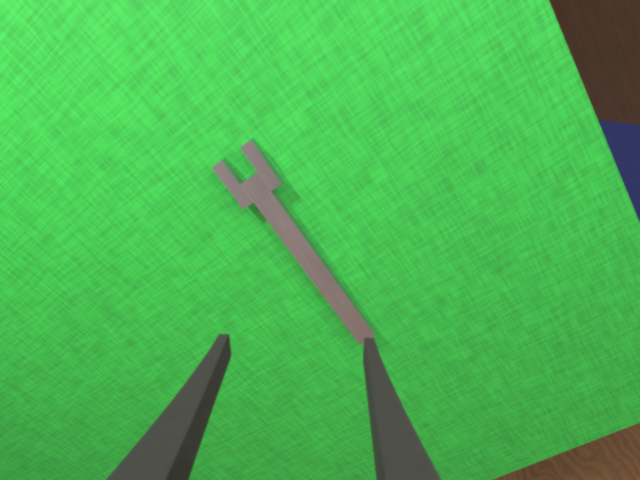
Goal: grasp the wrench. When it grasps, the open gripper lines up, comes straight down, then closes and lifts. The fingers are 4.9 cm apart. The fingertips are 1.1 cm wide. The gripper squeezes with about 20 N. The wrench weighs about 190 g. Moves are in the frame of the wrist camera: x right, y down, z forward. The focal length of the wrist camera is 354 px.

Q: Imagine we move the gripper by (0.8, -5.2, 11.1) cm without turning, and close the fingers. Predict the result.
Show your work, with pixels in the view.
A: Open fingertips: (282, 219) and (354, 221)
Their height above the table: 0.6 cm
Way in: a finger hits the wrench at (278, 226).
Answer: A finger hits the wrench on the way in.

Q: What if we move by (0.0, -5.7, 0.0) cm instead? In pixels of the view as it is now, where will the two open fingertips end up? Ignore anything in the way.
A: (230, 190) and (363, 192)

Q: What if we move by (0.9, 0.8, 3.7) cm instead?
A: (269, 338) and (373, 341)

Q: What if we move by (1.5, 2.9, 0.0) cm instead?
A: (270, 422) and (404, 426)

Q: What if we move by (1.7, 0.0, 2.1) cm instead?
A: (281, 329) and (396, 332)

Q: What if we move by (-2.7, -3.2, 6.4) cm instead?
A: (211, 251) and (300, 253)

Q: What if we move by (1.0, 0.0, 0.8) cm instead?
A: (261, 338) and (387, 341)

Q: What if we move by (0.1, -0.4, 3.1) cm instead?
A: (249, 314) and (356, 317)

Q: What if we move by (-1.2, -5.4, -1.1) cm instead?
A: (185, 195) and (330, 197)
